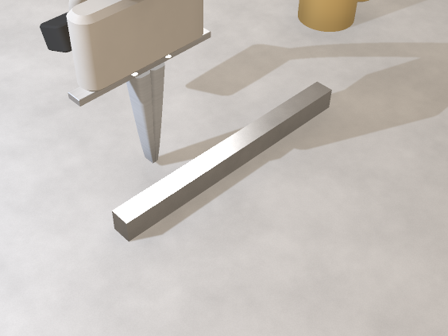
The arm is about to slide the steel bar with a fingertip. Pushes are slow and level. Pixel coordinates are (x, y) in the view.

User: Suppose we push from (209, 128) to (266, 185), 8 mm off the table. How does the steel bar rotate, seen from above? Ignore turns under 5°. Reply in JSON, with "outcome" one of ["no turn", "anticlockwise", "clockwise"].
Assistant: {"outcome": "clockwise"}
